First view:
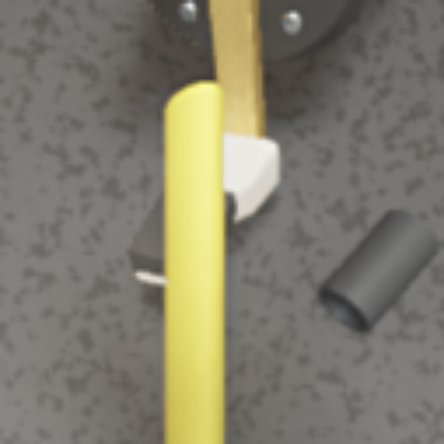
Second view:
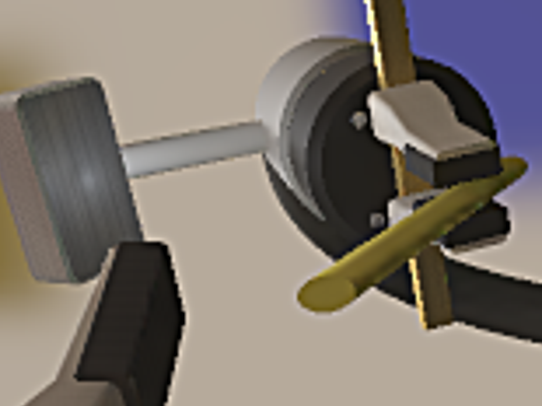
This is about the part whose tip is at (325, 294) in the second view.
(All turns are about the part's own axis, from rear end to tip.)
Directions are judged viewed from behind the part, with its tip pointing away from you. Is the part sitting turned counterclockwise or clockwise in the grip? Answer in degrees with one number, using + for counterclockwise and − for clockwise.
-15.9
